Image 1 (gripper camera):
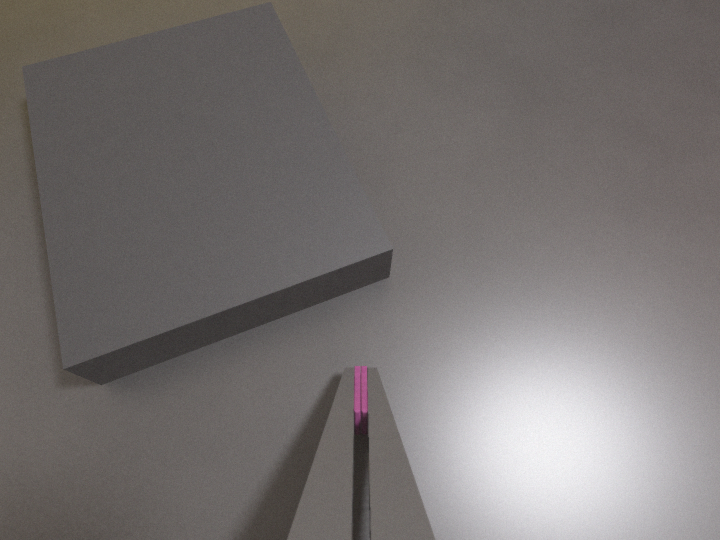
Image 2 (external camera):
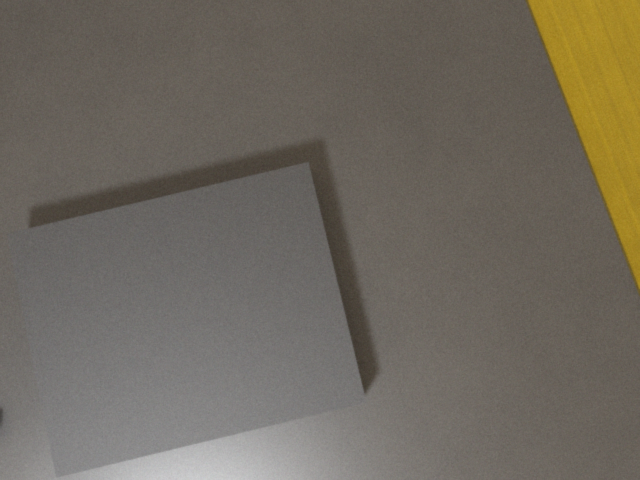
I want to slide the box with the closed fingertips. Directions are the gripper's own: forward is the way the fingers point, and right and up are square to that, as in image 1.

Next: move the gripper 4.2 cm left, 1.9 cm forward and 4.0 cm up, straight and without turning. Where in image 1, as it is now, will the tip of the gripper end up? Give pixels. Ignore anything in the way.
[224, 235]

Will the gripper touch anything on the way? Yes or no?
Yes

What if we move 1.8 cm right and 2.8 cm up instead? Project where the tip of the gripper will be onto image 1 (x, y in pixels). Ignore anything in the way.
[423, 302]

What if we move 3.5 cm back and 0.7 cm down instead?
[361, 489]
